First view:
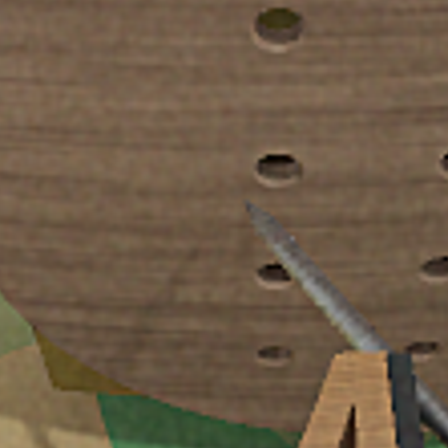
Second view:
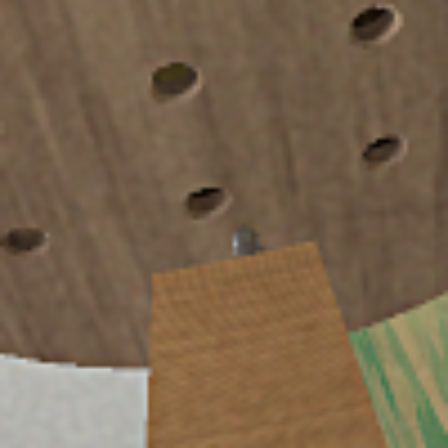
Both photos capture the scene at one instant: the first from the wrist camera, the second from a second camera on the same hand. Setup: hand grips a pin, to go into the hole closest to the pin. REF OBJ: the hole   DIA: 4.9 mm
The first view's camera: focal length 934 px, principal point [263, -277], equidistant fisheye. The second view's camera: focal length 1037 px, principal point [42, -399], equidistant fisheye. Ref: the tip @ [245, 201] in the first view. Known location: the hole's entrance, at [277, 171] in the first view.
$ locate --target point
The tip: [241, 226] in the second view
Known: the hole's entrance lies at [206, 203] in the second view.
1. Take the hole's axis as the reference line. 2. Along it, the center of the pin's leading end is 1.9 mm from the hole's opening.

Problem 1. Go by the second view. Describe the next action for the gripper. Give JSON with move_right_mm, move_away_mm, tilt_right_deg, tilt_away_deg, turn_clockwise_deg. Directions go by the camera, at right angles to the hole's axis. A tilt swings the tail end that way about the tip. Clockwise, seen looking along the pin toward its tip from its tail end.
{"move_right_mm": -3.4, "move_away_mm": -3.8, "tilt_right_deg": 0, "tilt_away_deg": 32, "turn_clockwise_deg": 0}

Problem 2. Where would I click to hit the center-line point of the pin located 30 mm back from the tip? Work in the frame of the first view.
[404, 382]

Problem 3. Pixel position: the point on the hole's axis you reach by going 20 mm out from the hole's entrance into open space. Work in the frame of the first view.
[279, 312]

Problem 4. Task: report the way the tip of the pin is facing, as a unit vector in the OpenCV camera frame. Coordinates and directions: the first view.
[-0.53, -0.30, 0.79]

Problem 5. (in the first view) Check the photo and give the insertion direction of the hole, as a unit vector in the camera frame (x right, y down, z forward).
[0.00, -0.36, 0.93]

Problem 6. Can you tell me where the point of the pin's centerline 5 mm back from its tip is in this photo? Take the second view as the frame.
[245, 240]

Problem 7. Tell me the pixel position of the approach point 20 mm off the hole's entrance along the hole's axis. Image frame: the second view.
[238, 339]

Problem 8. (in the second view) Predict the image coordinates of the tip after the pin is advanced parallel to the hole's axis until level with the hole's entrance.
[238, 214]

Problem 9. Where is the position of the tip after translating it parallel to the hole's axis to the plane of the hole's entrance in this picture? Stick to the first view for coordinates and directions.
[245, 189]

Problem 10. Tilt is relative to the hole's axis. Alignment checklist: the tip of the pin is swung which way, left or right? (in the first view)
left

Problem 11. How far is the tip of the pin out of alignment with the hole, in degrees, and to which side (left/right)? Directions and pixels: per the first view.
32 degrees, left
